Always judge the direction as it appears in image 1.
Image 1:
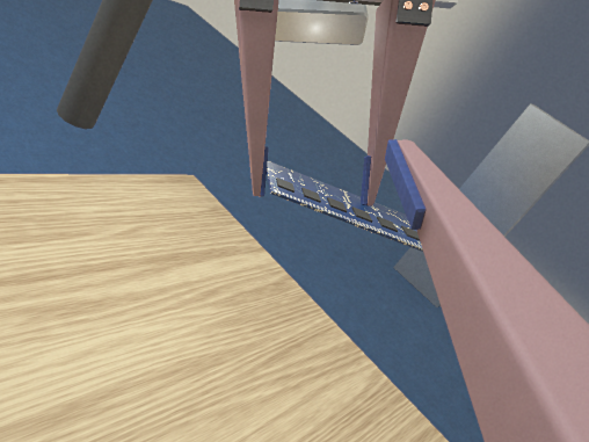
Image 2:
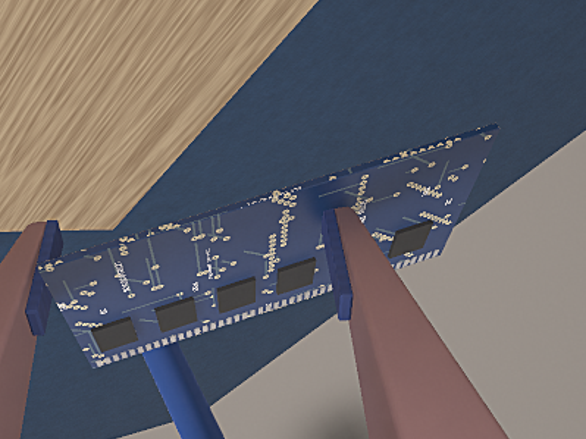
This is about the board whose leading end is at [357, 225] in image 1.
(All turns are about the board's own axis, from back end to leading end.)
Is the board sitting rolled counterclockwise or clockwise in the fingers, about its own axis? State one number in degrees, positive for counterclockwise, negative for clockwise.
-17
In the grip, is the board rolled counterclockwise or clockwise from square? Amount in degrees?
17° clockwise
